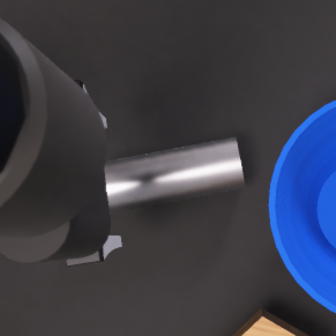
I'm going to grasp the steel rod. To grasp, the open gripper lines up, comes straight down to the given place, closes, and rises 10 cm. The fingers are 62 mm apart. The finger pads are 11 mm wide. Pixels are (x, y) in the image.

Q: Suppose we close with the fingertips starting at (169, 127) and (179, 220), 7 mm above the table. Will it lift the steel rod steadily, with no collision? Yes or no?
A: Yes
